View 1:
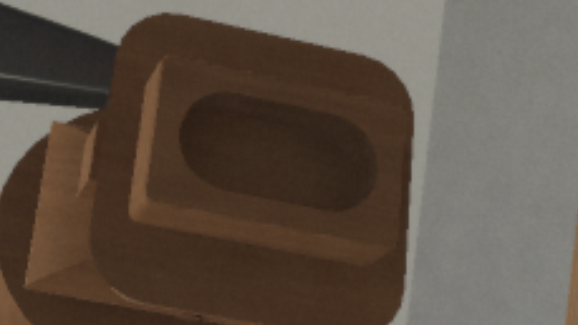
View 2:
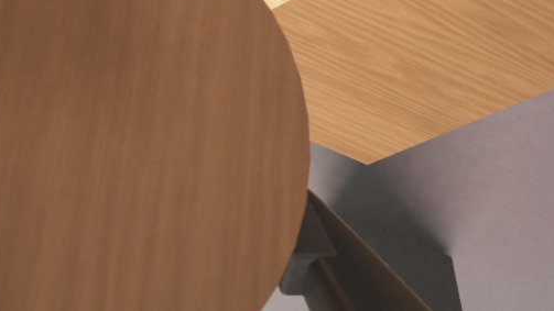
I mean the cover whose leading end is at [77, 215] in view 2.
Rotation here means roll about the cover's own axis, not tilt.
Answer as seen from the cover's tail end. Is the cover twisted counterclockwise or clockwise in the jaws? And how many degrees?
clockwise, 12°
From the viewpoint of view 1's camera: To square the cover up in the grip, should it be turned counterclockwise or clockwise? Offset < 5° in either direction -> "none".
clockwise
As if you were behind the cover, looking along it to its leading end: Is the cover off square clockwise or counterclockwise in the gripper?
clockwise
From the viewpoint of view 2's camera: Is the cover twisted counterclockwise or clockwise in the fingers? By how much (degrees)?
clockwise, 12°
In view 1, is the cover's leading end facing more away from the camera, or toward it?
toward
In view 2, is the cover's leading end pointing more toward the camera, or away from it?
away
